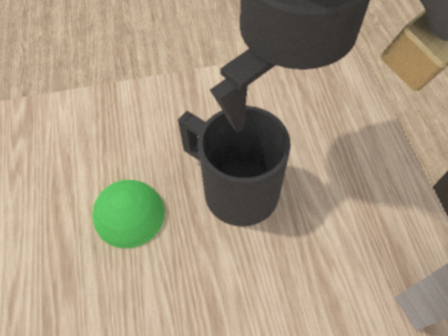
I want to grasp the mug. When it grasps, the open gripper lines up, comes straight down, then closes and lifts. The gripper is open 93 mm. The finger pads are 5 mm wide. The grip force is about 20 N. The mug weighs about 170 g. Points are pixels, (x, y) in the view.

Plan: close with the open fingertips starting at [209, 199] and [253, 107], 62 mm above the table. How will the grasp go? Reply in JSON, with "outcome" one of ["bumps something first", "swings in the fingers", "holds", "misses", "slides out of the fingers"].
{"outcome": "holds"}
